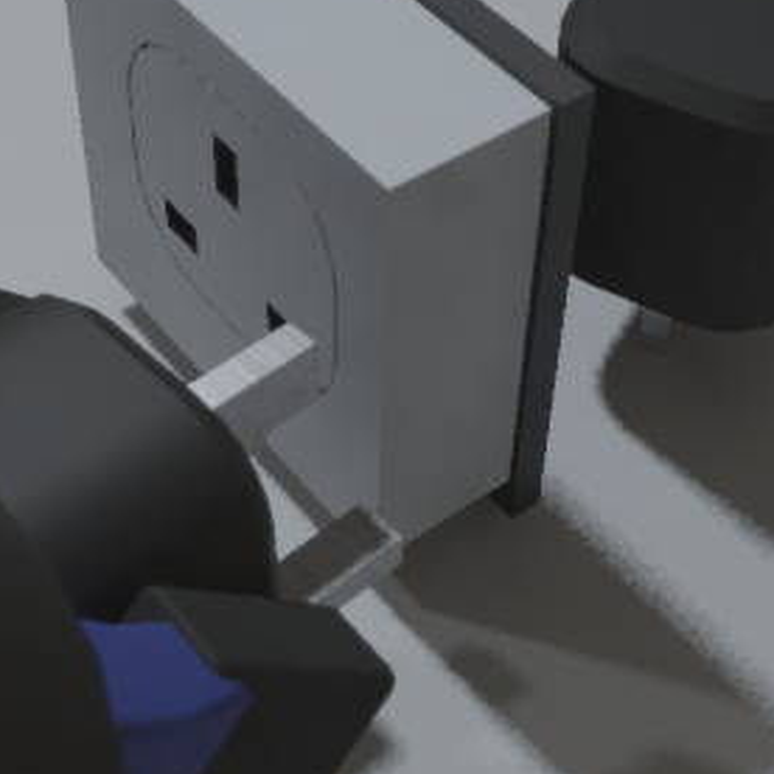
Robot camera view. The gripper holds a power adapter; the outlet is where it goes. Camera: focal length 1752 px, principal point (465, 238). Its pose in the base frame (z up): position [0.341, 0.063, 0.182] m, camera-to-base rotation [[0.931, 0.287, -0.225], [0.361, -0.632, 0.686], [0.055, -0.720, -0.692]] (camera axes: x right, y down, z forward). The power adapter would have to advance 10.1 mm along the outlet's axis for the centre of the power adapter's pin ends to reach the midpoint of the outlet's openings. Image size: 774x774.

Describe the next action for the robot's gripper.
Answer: Tilt the power adapter's back end 3.8° up in the image and 2.8° farther from the camera, pivoting on its tip. Twist it 3.2° clockwise, as seen from its back end. Move the power adapter 22 mm up in the image and 21 mm farther from the camera. Then slide it straight in.

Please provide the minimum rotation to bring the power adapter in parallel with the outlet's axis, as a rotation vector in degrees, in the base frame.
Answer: [0, 0, -5]

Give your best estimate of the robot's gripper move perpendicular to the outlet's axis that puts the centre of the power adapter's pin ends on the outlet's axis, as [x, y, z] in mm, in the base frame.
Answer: [-26.7, 15.1, -2.3]

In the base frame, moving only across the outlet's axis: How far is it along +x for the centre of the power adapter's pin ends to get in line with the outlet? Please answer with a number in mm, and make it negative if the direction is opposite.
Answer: -27

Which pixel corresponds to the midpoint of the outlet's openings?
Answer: (228, 220)

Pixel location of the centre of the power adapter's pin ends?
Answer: (311, 409)

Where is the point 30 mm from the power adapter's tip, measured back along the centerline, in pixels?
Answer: (67, 571)

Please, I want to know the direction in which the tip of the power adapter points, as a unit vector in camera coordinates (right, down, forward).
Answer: [0.72, -0.46, 0.53]

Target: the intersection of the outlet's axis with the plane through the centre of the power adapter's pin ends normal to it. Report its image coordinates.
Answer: (153, 256)

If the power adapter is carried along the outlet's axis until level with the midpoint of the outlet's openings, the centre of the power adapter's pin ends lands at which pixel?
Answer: (389, 365)
